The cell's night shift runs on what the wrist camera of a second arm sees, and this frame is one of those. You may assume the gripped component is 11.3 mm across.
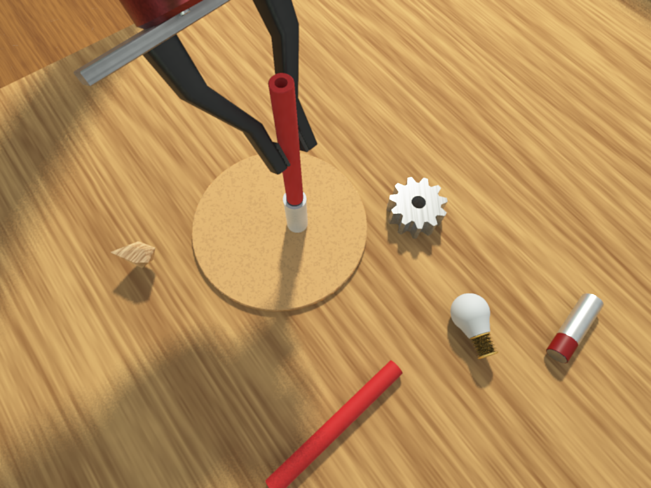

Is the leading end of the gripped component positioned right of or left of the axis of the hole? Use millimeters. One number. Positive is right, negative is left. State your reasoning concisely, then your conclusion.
Tip at [294, 197], hole at [294, 198]
Gap along the axis ≈ 3.2 mm
Pushed straight in, it lands at [295, 199]
Its miss has a component of 0.5 px right
Scale that way ≈ 1.52 px/mm
Offset = 0.5 / 1.52 = 0.3 mm
So: 0.3

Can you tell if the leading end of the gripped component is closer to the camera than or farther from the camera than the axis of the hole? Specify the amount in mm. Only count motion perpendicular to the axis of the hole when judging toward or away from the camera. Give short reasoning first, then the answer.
Tip at [294, 197], hole at [294, 198]
Gap along the axis ≈ 3.2 mm
Pushed straight in, it lands at [295, 199]
Its miss has a component of 0.9 px closer to the camera
Scale that way ≈ 1.34 px/mm
Offset = 0.9 / 1.34 = 0.7 mm
So: 0.7 mm closer

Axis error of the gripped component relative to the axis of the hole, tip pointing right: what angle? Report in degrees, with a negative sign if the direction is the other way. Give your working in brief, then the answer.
Tip at [294, 197]
50 mm back along its center line: [289, 154]
If it were straight, that would be at [290, 153]
The difference has a component of 0.4 px left
At about 1.83 px/mm, that's 0.4 / 1.83 = 0.2 mm
Its top leans asin(0.2 / 50) = 0° that way
So: 0

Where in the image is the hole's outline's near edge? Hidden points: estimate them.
[295, 206]

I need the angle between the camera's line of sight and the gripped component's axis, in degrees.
28

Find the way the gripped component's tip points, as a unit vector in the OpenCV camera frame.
[-0.01, 0.37, 0.93]
